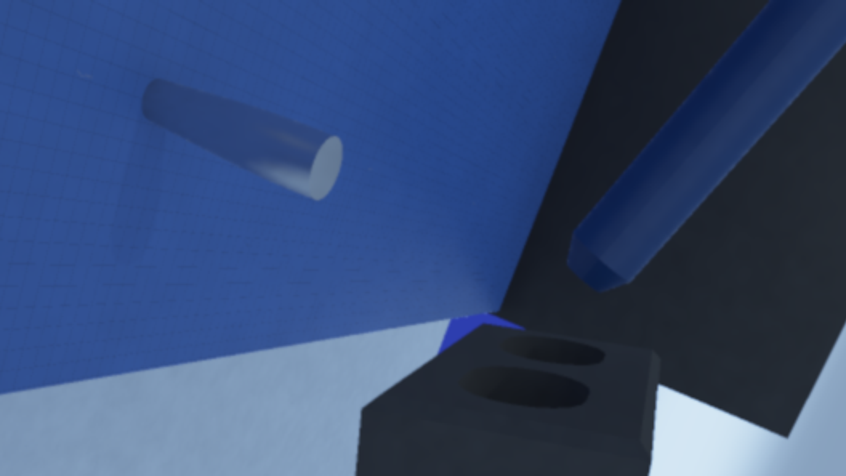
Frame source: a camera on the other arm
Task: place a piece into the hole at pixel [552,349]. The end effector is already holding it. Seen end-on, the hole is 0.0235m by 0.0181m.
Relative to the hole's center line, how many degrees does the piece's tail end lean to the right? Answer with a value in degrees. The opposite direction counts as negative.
32

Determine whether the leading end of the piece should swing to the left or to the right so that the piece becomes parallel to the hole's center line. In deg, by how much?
Right, 32°

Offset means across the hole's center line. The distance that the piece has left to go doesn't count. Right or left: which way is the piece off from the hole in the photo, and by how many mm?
Right, 3.2 mm

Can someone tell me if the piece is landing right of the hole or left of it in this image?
It's landing right of it.

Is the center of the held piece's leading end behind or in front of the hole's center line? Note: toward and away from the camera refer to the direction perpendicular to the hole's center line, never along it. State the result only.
In front

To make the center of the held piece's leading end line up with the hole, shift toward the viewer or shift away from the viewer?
Away
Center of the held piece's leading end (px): (584, 277)
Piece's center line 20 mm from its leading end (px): (681, 165)
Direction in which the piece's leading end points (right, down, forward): [-0.62, 0.71, 0.33]
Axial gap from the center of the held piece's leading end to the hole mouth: 15.5 mm
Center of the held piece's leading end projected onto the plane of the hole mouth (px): (568, 379)
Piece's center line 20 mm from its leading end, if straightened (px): (607, 133)
